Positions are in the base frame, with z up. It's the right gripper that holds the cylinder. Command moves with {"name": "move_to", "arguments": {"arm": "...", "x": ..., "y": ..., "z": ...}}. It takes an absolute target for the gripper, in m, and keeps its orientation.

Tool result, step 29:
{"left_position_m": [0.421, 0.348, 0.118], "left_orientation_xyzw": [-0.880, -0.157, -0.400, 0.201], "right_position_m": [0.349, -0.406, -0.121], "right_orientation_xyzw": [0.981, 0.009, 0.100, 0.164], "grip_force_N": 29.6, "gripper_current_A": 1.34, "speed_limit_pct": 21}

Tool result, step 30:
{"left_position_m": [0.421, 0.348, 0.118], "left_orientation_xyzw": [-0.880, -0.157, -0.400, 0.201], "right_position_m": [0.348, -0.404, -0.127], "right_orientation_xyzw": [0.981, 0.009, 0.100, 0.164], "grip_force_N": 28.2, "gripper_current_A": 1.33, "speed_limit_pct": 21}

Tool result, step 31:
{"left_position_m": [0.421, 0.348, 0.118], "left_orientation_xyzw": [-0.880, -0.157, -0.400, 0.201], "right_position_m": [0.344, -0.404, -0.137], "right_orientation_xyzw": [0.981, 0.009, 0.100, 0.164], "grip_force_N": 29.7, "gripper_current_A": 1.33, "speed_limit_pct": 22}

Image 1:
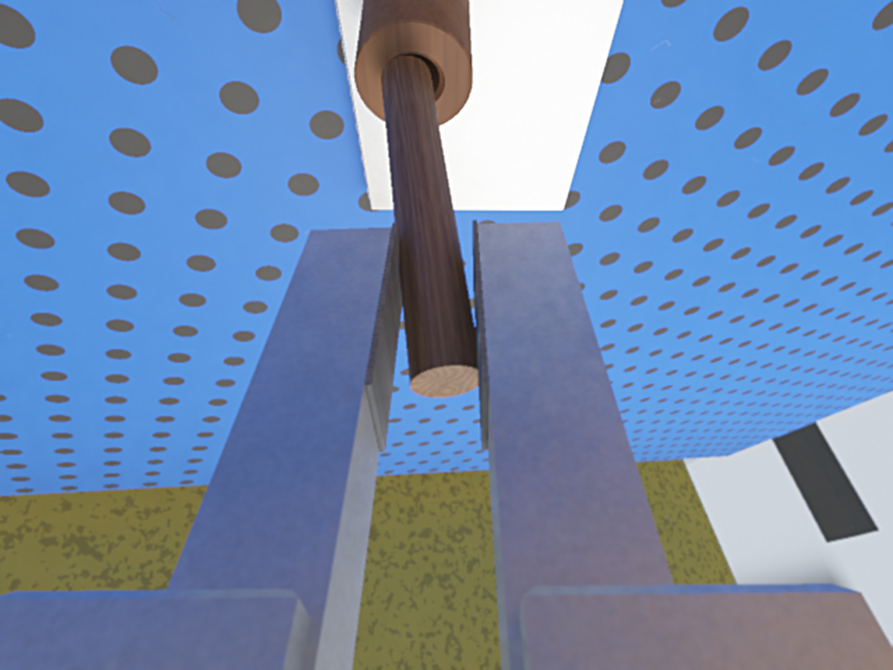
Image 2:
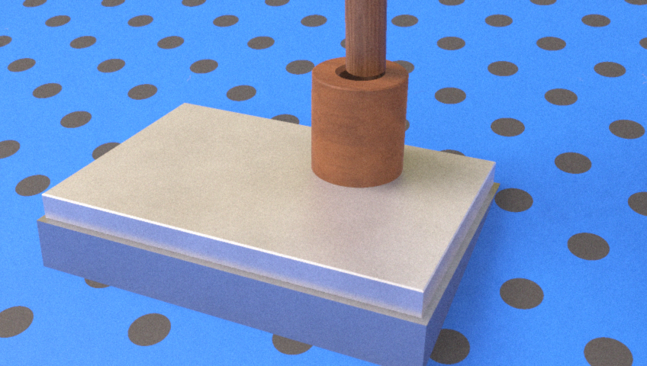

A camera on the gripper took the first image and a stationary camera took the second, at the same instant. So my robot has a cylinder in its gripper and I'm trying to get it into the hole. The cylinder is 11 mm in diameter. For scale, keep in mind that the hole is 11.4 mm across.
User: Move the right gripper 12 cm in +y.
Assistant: {"name": "move_to", "arguments": {"arm": "right", "x": 0.344, "y": -0.284, "z": -0.137}}
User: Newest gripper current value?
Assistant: 1.33 A
